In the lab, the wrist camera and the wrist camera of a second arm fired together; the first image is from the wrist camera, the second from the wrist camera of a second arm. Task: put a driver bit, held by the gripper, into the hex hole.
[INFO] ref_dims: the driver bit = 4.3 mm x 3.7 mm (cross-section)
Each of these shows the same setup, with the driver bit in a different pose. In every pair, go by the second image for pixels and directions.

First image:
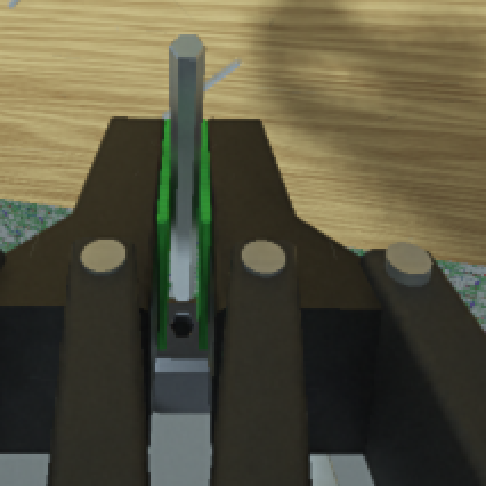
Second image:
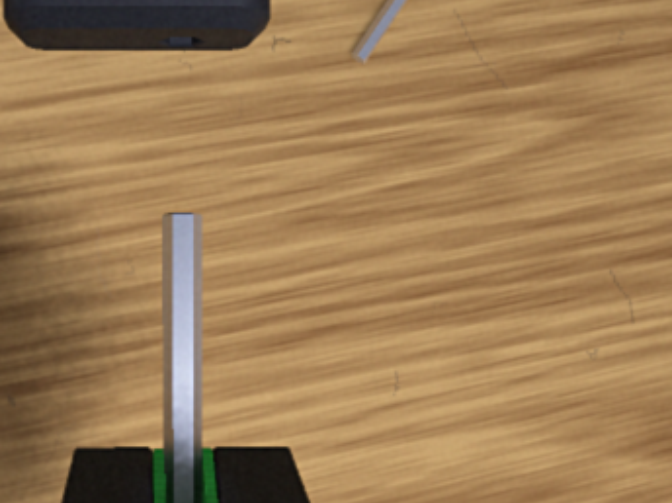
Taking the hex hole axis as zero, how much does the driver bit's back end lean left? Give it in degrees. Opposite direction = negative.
0

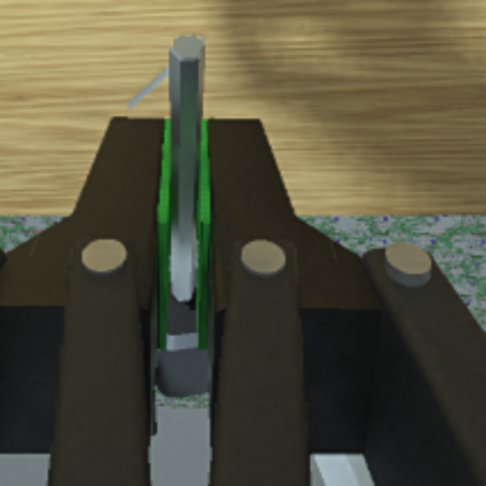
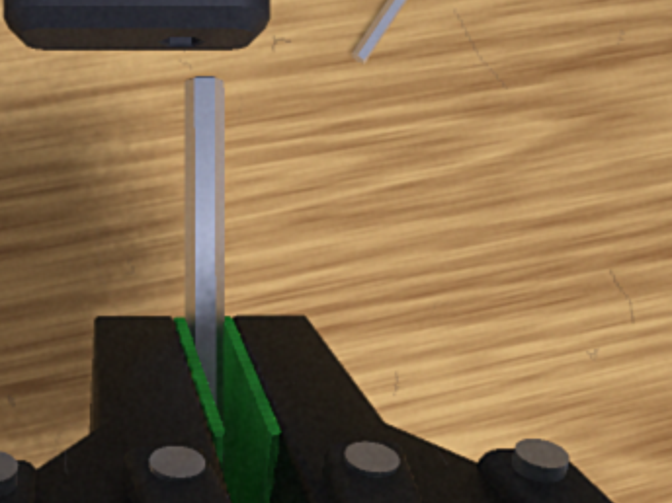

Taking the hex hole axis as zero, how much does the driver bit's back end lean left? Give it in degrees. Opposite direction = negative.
0

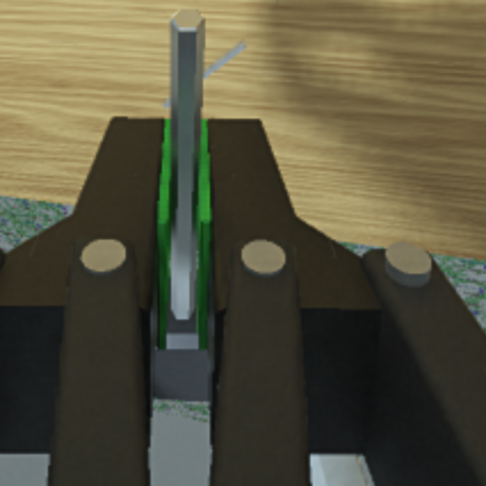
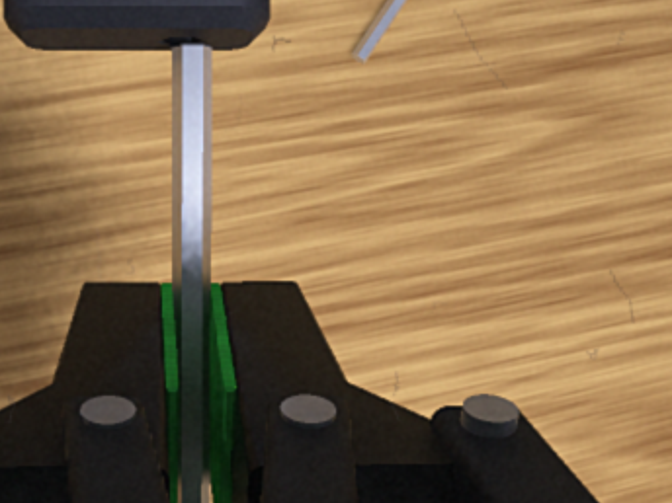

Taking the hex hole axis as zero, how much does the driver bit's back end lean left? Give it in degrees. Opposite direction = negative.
0
